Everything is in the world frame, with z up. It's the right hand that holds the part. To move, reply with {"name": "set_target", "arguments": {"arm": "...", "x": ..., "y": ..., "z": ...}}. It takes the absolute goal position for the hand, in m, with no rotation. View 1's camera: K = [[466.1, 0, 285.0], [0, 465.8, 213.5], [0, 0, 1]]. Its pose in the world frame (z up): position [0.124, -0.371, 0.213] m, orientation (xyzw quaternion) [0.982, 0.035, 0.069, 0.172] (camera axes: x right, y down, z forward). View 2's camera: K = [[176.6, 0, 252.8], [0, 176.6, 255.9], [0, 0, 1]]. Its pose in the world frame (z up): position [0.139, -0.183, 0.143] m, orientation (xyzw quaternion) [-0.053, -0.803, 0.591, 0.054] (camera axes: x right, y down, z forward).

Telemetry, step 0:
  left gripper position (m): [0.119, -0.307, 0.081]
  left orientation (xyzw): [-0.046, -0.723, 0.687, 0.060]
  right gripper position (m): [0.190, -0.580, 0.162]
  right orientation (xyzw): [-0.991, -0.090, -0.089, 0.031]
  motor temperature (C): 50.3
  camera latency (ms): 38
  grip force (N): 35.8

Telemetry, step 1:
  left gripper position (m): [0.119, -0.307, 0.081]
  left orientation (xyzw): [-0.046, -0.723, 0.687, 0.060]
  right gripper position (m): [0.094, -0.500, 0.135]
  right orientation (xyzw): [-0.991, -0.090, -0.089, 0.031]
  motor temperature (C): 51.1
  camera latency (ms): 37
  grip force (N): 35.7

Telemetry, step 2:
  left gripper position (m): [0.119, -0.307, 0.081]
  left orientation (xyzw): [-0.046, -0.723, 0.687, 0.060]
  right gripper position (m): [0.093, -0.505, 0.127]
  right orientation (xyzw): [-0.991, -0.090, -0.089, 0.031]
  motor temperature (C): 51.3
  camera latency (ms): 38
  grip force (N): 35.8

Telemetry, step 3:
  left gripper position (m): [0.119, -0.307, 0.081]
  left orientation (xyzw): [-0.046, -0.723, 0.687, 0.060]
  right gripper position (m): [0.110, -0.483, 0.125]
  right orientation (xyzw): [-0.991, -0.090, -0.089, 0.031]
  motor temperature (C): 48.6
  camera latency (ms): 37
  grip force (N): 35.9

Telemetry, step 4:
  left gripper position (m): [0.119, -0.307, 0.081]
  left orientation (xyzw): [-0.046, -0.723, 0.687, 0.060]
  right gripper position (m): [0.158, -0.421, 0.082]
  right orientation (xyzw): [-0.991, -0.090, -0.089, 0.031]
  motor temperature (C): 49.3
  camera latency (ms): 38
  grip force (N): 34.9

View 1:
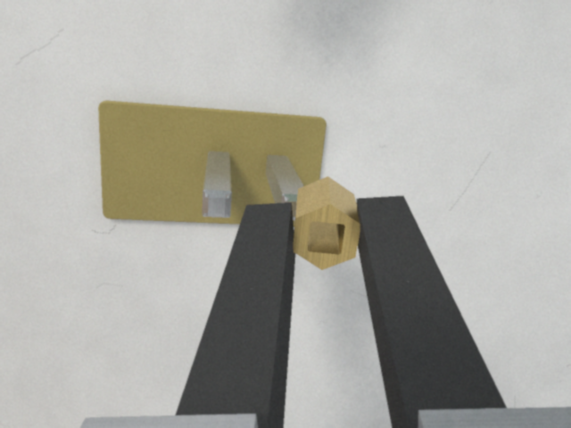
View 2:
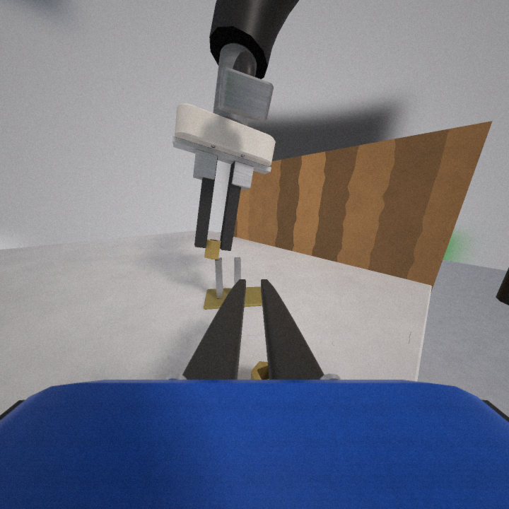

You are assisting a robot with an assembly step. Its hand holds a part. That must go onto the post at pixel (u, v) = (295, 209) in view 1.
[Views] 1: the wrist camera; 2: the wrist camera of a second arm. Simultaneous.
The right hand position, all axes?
[0.158, -0.421, 0.082]
